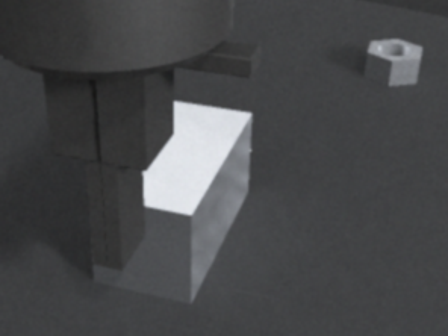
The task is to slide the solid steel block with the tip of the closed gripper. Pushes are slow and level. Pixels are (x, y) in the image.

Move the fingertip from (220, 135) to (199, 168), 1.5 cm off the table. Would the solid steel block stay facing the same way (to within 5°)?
Yes.
